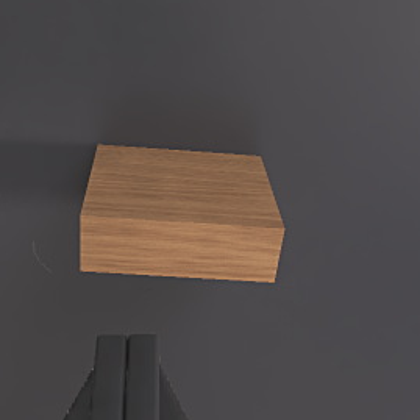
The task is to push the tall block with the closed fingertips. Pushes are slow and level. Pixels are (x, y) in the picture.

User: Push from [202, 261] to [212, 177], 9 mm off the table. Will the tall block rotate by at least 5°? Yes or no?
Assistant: Yes
